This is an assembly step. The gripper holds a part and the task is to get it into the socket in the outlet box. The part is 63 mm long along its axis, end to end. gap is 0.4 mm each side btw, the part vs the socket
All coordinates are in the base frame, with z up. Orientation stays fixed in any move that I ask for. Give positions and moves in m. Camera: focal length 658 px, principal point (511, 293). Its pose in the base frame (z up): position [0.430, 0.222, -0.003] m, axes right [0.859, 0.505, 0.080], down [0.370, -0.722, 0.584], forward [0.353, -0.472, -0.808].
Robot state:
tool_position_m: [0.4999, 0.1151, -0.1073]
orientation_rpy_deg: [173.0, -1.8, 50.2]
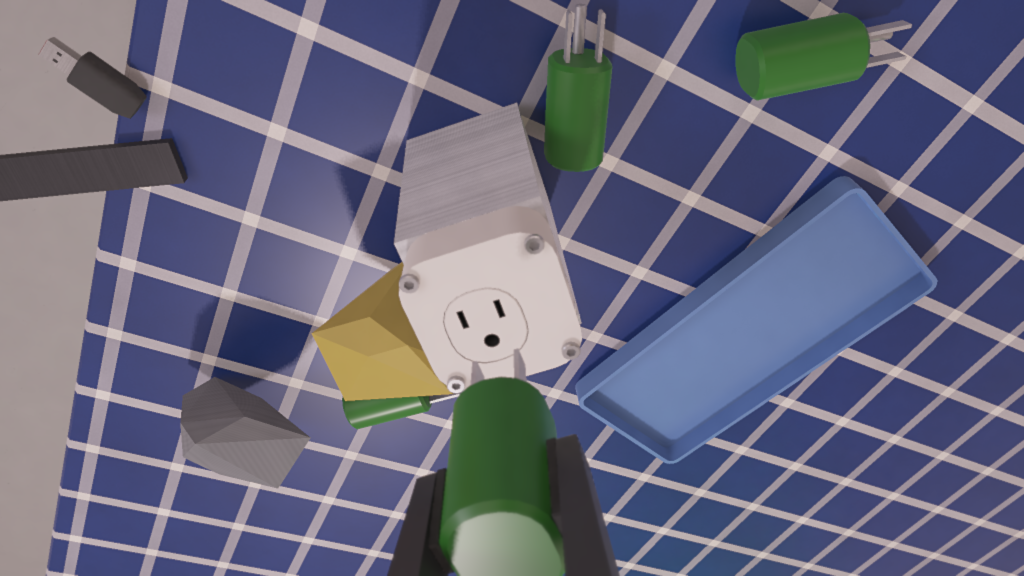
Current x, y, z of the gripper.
[0.4999, 0.1151, -0.1073]
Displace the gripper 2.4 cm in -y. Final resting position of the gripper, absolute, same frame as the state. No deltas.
[0.4999, 0.0911, -0.1073]
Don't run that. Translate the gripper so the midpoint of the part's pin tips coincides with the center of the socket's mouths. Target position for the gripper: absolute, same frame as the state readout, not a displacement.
[0.4985, 0.1092, -0.1362]
